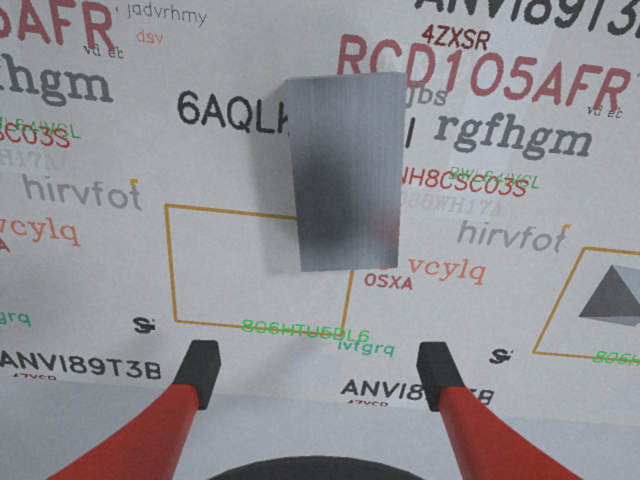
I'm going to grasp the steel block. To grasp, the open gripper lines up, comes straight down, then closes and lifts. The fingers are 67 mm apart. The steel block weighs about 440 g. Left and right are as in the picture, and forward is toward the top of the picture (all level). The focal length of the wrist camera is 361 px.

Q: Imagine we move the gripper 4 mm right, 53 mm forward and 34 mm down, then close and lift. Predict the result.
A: It's held firmly, and lifts cleanly.

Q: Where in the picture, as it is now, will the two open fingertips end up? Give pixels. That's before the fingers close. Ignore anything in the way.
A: [238, 172] and [424, 174]

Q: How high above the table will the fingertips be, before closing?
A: 17 mm
